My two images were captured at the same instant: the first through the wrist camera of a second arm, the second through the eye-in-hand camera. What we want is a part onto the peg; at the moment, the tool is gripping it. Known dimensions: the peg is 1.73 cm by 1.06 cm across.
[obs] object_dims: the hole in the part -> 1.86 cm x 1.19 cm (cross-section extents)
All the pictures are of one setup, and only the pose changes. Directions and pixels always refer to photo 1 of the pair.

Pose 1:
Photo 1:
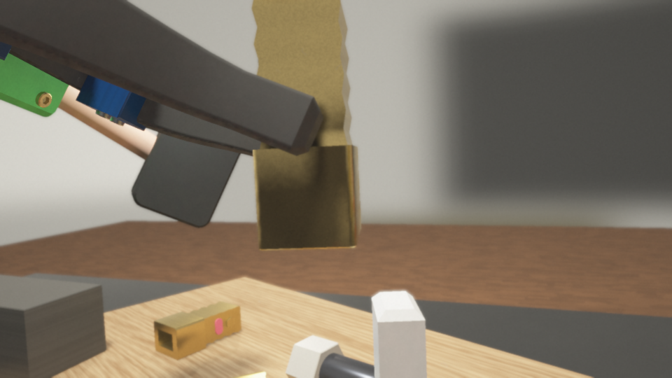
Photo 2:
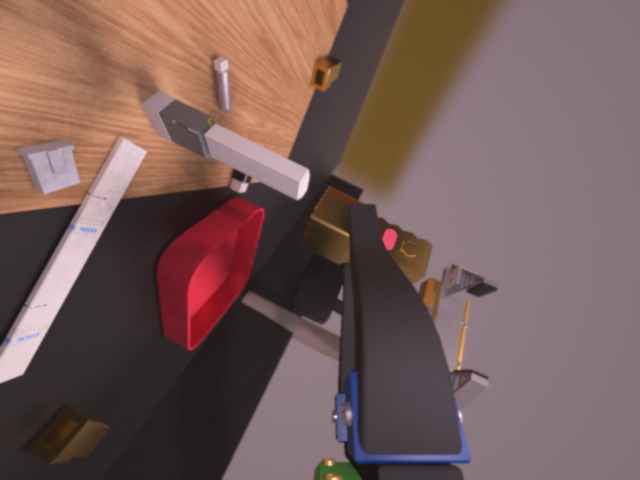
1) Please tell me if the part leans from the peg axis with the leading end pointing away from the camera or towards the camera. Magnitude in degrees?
0°

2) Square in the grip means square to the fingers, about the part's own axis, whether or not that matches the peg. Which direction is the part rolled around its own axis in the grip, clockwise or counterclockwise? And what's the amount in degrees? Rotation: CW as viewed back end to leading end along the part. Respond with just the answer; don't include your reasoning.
0°

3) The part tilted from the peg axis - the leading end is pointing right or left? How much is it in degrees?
0°

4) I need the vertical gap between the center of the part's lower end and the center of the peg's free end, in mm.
15 mm

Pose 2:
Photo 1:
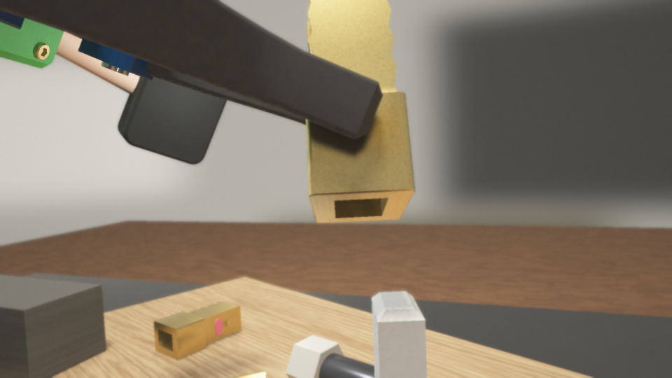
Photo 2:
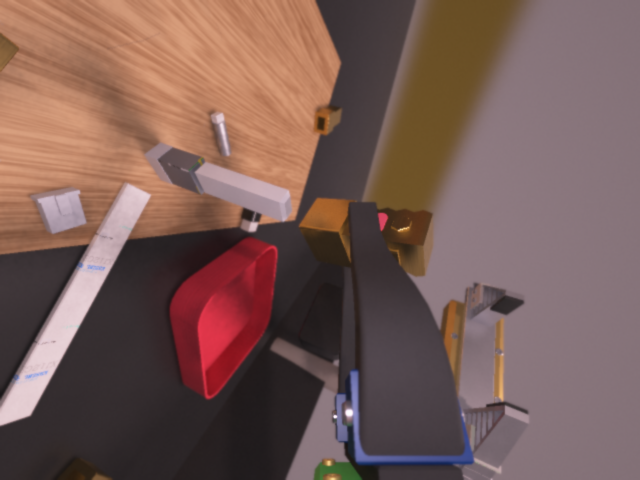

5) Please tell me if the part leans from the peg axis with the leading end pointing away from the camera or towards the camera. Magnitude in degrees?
towards, 20°

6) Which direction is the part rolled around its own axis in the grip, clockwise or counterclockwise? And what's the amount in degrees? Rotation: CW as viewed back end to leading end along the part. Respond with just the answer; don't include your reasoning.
0°

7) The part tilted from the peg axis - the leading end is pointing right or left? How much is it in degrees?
right, 2°

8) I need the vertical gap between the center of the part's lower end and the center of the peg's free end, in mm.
22 mm

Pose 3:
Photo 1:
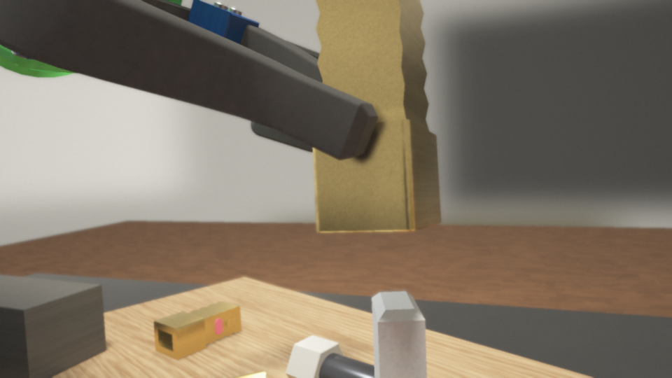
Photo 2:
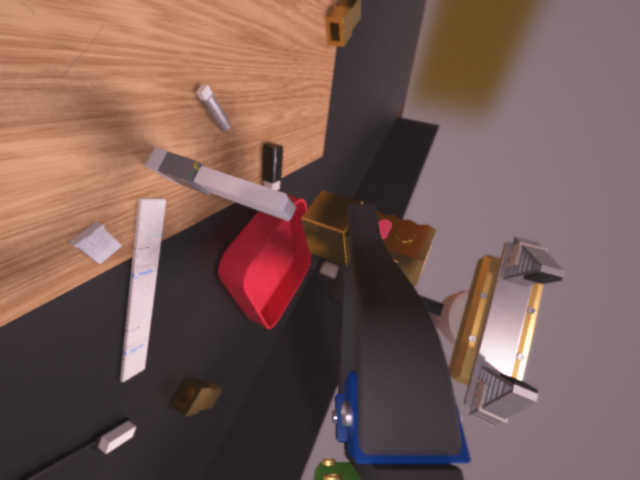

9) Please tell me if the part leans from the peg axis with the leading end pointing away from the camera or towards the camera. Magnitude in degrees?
towards, 6°

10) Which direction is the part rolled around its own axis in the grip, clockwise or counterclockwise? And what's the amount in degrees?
0°

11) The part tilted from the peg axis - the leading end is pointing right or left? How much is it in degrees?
right, 1°

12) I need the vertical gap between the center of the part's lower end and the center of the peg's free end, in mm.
18 mm

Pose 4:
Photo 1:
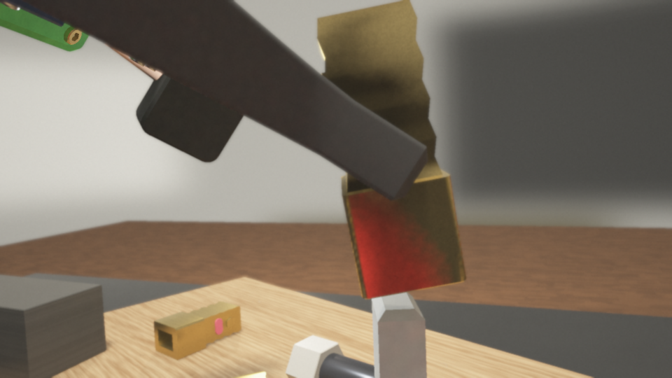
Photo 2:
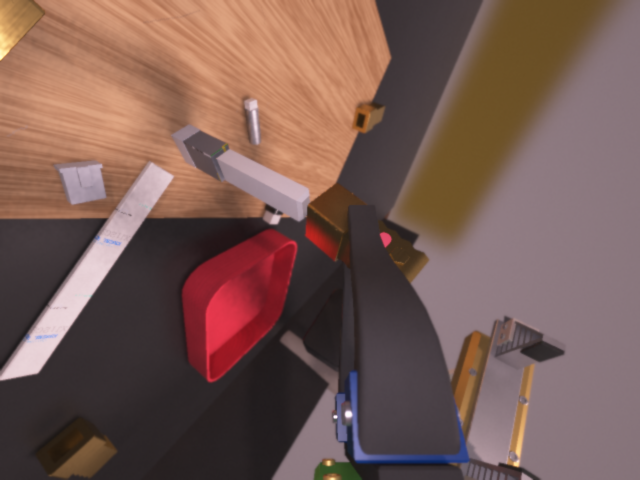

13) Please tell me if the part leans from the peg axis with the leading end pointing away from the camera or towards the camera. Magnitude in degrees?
away, 6°

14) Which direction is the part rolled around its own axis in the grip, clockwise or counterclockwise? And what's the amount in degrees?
0°

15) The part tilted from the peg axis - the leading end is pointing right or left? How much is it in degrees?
right, 8°

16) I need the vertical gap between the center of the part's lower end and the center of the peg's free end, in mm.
8 mm
